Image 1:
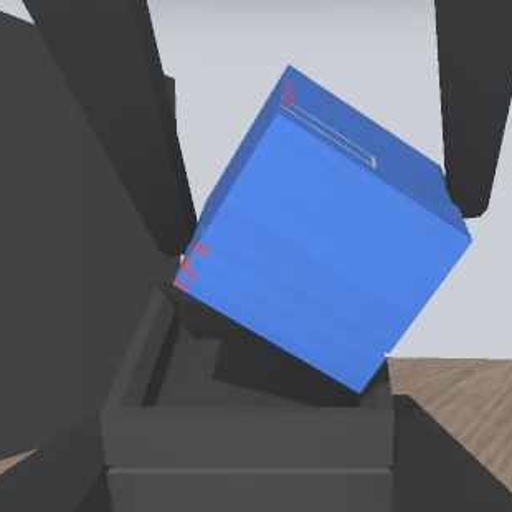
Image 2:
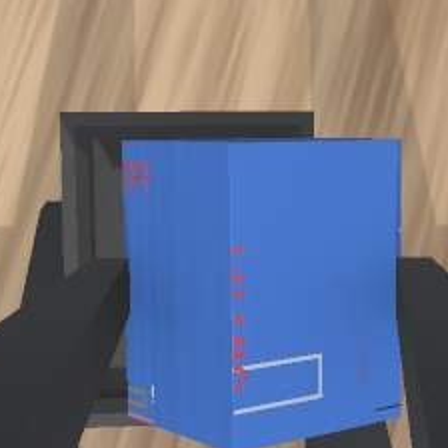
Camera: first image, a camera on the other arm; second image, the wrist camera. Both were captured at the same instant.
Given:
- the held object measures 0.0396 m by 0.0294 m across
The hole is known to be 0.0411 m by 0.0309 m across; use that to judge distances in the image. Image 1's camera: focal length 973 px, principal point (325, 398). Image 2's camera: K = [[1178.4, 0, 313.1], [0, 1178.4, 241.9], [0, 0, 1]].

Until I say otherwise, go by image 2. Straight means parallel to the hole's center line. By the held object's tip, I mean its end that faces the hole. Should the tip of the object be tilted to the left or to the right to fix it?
The tip should be tilted to the right.

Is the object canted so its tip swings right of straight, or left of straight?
Left

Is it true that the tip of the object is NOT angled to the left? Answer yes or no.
no

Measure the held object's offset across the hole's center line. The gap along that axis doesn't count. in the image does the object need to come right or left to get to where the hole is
left

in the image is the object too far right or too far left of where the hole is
too far right

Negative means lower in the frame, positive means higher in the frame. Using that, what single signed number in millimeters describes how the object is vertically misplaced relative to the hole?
+1 mm

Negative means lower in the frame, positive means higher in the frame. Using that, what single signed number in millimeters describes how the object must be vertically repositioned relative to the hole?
-1 mm

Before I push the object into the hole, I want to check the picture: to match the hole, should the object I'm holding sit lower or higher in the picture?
lower
